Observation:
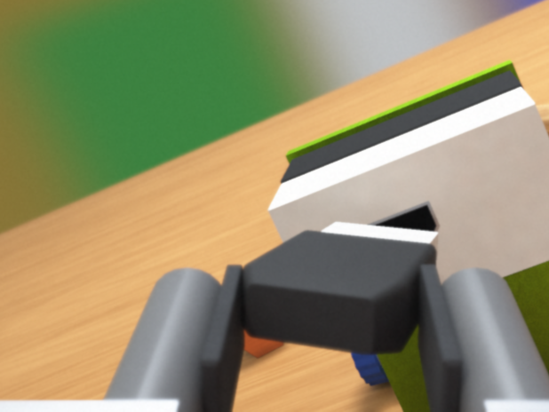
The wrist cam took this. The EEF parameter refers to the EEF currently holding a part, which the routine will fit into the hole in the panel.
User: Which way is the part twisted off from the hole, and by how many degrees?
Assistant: Clockwise, 24°
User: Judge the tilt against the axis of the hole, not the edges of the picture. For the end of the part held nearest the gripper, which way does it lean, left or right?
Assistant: left
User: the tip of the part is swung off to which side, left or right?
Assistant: right
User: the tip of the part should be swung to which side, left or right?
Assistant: left
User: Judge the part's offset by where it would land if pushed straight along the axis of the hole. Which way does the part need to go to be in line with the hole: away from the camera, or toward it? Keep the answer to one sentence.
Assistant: It needs to go away from the camera.
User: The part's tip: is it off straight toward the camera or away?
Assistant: Away, by 9°.
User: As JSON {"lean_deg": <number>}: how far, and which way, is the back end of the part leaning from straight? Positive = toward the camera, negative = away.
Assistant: {"lean_deg": 9}
